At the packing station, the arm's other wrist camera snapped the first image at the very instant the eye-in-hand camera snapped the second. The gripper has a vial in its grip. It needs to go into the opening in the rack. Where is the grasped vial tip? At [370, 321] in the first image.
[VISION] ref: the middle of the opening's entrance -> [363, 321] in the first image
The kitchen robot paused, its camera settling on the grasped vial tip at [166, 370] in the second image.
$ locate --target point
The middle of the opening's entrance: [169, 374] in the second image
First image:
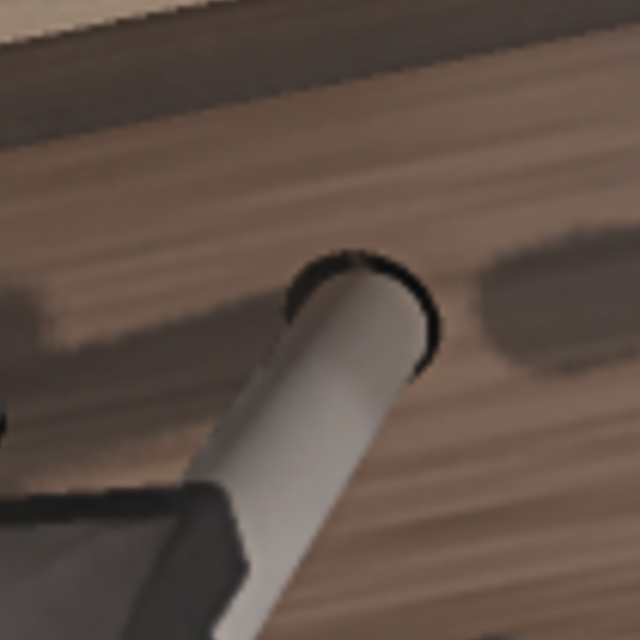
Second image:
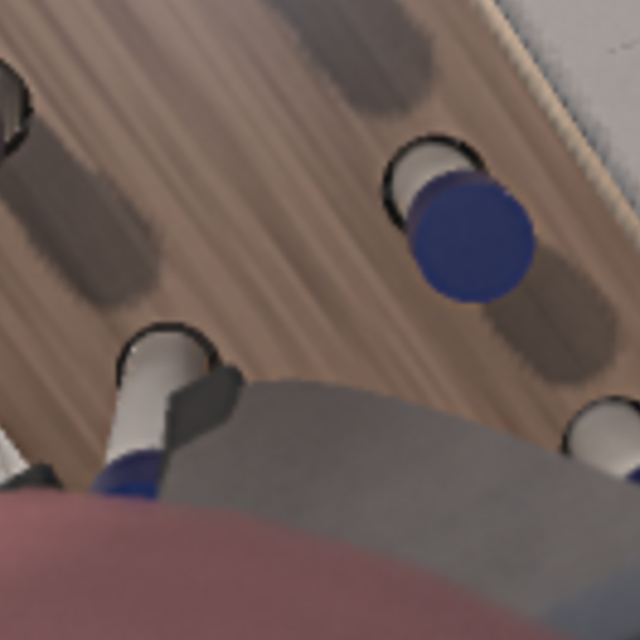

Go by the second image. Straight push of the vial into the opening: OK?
Yes. It's lined up and straight, so slide it straight in.
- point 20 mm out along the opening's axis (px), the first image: [280, 446]
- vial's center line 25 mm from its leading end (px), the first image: [264, 482]
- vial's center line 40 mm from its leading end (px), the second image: [154, 482]
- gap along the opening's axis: 0.2 mm
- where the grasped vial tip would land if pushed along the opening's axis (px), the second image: [166, 370]
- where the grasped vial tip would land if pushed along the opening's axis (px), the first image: [370, 320]
